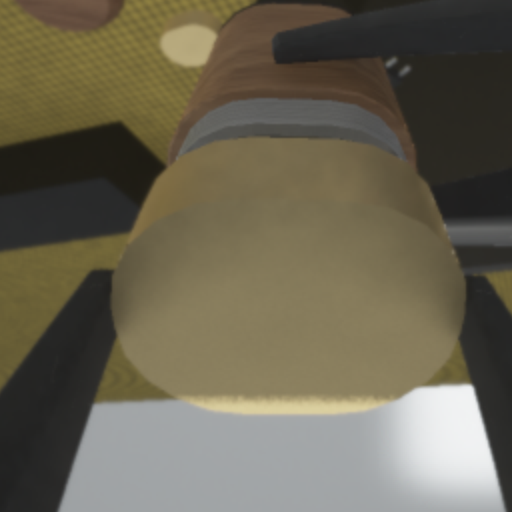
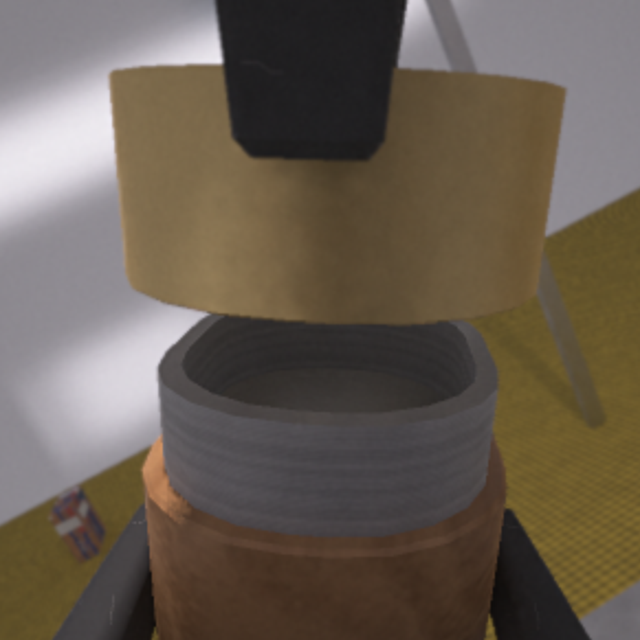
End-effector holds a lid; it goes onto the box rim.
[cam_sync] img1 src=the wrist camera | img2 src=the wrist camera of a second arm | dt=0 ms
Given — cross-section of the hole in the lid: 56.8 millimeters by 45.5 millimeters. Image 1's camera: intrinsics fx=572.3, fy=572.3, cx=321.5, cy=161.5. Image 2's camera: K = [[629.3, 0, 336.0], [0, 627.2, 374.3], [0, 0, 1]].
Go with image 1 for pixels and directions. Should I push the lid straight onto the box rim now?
Yes. It's lined up and straight, so guide it straight on.

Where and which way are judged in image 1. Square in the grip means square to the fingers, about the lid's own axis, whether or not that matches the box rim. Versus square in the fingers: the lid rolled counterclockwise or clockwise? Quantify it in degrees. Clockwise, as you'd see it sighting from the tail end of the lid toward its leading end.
0 degrees

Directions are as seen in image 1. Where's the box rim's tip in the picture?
[291, 213]

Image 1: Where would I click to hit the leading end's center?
[292, 244]

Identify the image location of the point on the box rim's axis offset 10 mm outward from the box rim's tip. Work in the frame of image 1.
[291, 240]

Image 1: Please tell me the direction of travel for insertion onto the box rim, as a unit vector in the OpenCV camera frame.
[-0.03, -0.48, 0.88]

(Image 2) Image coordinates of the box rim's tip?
[334, 343]

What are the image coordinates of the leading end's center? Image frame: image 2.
[337, 263]

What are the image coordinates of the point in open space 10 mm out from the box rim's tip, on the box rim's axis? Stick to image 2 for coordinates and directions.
[336, 273]

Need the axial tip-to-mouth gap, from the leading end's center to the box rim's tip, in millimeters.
11.5 mm

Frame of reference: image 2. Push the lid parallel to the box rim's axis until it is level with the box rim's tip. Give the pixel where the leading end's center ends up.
[334, 343]

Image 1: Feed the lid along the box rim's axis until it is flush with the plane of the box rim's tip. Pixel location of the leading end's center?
[293, 213]
